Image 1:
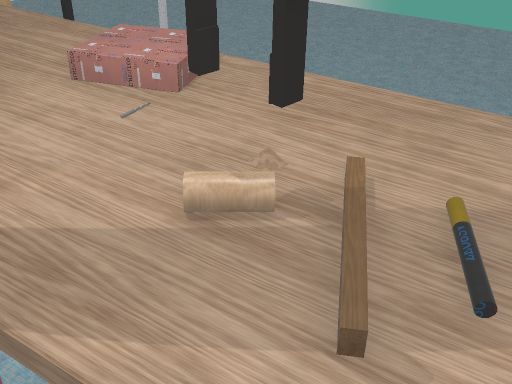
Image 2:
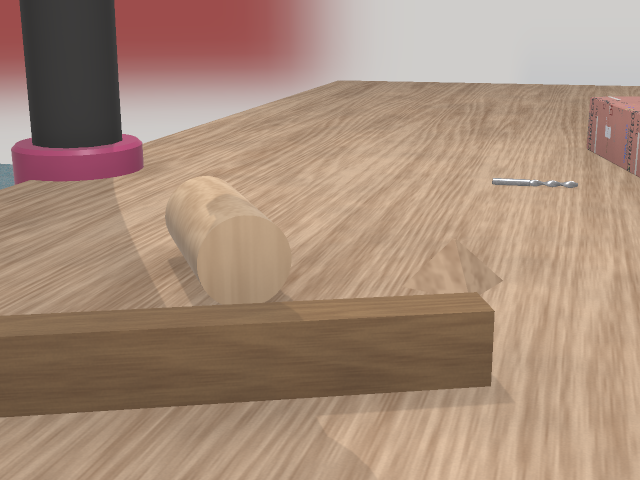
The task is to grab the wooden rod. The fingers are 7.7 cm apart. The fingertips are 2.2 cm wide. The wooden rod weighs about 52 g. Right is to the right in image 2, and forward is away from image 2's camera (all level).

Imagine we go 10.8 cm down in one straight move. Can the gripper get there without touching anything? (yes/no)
no
